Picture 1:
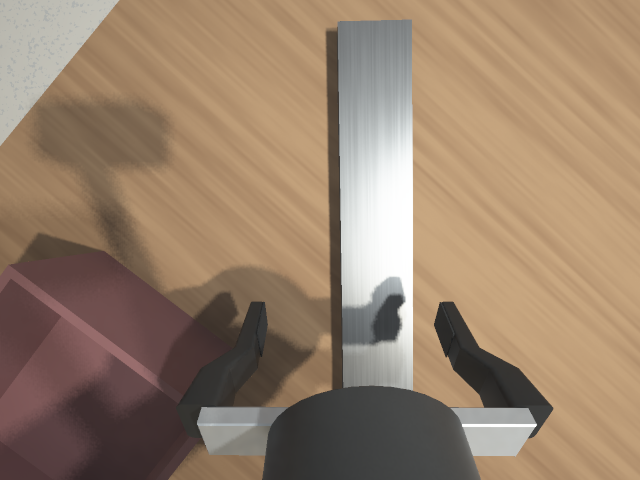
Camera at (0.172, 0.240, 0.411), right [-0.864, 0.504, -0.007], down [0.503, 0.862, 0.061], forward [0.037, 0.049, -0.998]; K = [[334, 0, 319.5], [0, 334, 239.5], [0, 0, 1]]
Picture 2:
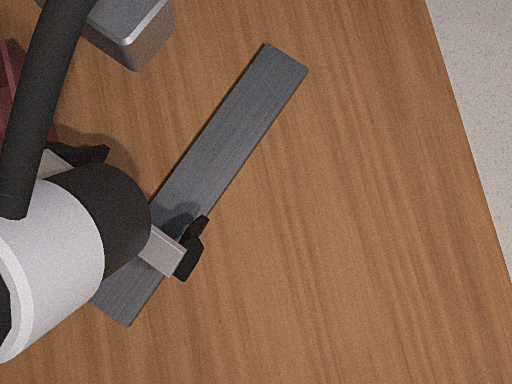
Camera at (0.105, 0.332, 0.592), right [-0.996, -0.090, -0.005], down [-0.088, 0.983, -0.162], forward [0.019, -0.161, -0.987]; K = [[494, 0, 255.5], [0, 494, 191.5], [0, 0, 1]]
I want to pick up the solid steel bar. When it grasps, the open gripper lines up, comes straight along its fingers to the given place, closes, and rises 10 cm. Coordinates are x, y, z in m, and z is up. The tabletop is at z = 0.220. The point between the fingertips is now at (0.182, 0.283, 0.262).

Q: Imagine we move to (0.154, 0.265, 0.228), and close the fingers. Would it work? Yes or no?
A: Yes
